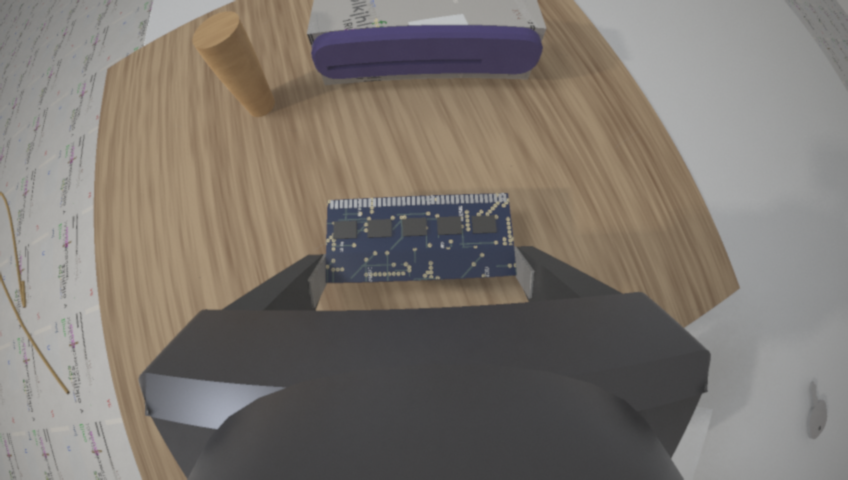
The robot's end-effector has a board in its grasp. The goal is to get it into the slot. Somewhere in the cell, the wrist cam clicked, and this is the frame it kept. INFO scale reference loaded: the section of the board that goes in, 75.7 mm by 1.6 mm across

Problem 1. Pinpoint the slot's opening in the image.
x=403, y=62
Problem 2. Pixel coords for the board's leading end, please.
x=417, y=196
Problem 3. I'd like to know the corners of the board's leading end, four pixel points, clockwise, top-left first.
x=331, y=199, x=504, y=192, x=503, y=194, x=332, y=201
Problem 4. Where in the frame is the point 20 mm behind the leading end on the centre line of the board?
x=419, y=243
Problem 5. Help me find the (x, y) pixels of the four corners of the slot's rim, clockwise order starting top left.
x=326, y=66, x=481, y=59, x=480, y=63, x=327, y=70
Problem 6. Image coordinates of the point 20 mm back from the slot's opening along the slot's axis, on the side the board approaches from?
x=404, y=93
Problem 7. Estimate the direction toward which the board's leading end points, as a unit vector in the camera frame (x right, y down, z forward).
[-0.04, -0.96, 0.27]
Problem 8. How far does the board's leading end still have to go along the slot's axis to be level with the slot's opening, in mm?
72 mm
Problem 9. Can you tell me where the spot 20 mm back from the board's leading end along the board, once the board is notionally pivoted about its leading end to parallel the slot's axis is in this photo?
x=419, y=243
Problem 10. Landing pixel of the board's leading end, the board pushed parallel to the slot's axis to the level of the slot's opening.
x=412, y=64
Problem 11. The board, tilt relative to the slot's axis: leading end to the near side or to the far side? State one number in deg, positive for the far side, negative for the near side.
0
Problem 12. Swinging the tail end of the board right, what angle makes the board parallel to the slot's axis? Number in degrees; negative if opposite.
0
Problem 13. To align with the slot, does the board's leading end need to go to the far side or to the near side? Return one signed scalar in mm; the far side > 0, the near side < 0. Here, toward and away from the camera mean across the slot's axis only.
-1
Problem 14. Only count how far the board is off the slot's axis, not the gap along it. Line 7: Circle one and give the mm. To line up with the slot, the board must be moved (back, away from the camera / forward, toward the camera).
Forward, toward the camera, 1 mm
